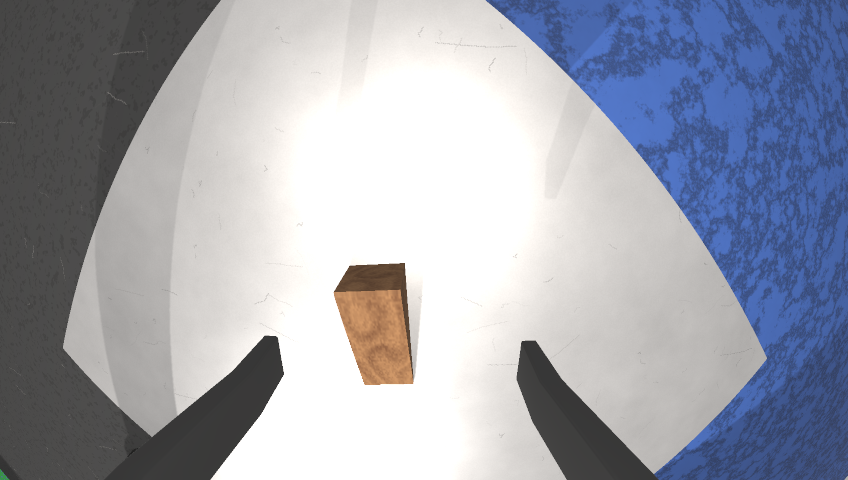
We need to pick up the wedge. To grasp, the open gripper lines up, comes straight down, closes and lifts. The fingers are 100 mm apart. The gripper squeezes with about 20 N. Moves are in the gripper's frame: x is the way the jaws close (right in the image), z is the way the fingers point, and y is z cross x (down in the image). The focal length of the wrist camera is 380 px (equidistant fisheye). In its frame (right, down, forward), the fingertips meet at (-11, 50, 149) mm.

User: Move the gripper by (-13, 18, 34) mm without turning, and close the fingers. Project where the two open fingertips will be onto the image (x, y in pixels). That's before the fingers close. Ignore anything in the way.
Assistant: (284, 350) and (476, 356)

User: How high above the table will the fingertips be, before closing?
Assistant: 22 mm

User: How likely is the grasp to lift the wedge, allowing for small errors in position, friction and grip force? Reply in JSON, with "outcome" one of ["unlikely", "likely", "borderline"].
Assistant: {"outcome": "borderline"}

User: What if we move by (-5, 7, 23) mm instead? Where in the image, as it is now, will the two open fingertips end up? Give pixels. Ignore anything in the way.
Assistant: (288, 344) and (496, 348)

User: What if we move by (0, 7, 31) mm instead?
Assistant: (303, 337) and (503, 340)

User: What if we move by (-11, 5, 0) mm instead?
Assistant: (260, 364) and (492, 372)
